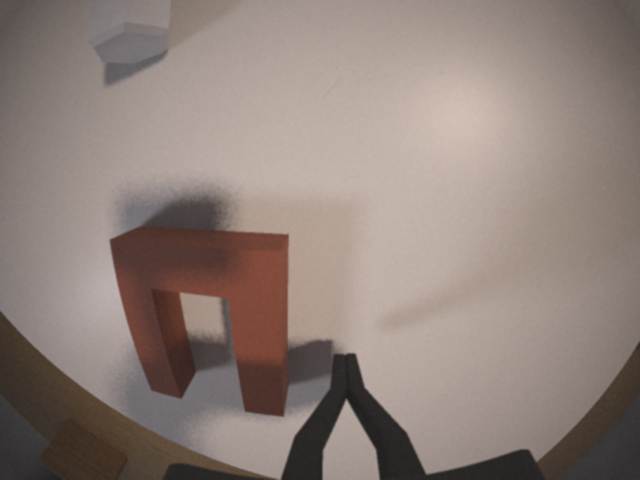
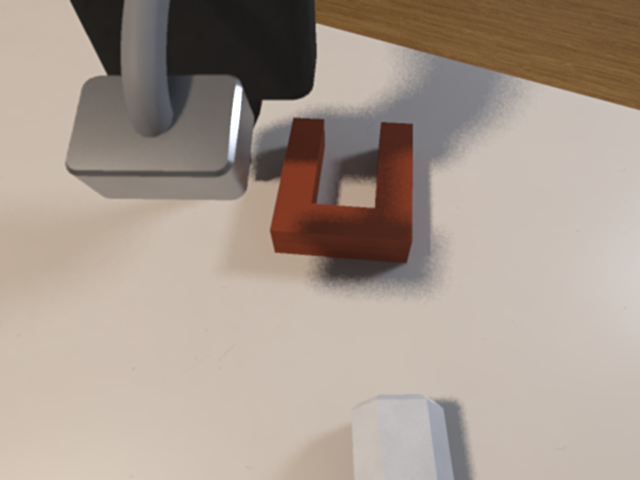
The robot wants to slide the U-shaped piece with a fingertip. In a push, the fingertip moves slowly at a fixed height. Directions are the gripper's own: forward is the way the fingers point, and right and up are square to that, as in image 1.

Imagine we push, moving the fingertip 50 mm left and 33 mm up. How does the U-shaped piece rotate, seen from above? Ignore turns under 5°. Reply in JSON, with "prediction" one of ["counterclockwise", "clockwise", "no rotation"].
{"prediction": "counterclockwise"}

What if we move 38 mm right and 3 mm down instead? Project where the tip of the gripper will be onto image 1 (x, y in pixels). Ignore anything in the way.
(416, 362)

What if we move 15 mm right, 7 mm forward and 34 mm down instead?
(366, 394)
